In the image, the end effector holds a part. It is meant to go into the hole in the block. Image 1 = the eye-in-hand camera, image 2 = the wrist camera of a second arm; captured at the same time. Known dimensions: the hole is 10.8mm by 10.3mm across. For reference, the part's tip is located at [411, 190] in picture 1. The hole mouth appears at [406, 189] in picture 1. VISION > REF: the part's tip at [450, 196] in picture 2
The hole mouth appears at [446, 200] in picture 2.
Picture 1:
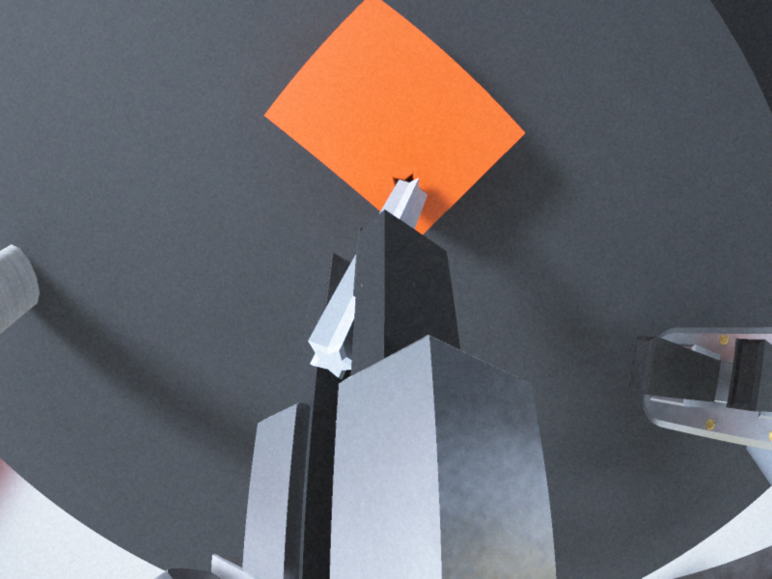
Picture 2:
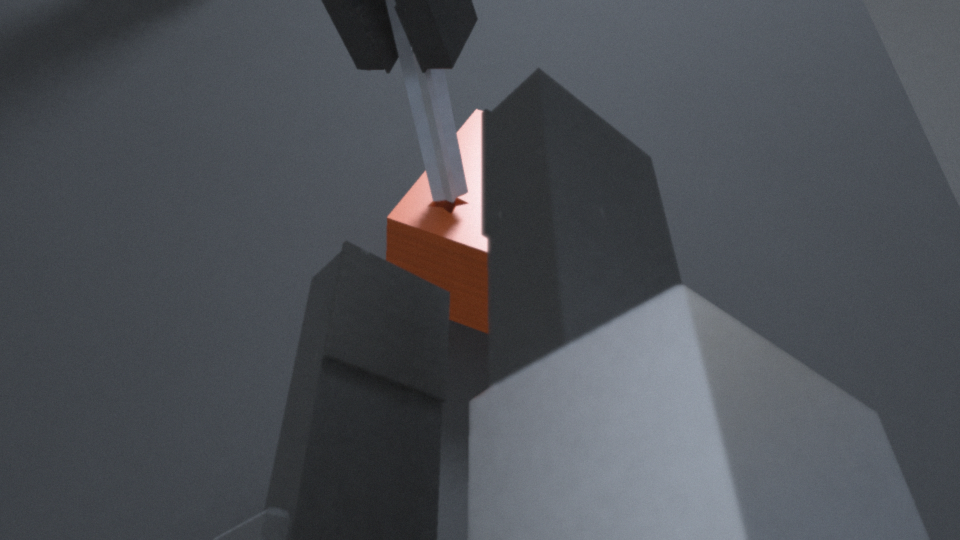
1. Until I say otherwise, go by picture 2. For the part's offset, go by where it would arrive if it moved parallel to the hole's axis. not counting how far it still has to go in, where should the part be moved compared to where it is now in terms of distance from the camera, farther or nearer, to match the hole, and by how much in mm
farther, 1 mm
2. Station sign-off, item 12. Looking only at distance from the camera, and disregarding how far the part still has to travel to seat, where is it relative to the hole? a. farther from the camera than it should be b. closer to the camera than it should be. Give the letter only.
b
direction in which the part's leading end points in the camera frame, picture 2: [0.16, 0.80, 0.58]
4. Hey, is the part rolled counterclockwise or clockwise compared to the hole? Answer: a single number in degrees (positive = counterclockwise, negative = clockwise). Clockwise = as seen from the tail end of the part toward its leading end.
-2
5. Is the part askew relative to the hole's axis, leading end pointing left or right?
right
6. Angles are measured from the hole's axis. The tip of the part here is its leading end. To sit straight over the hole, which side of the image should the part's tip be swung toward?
Left
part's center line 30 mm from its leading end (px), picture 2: [428, 96]
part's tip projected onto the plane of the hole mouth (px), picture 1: [411, 188]
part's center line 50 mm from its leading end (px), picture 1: [368, 281]
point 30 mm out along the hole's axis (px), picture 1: [409, 211]
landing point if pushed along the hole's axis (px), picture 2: [449, 203]
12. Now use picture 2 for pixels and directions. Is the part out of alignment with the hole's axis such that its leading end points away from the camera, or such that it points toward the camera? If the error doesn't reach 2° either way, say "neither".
toward
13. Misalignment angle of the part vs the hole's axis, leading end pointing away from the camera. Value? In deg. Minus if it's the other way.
-7
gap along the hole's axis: 0.3 cm
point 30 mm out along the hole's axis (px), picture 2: [456, 108]
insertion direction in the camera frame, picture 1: [0.02, -0.45, 0.89]
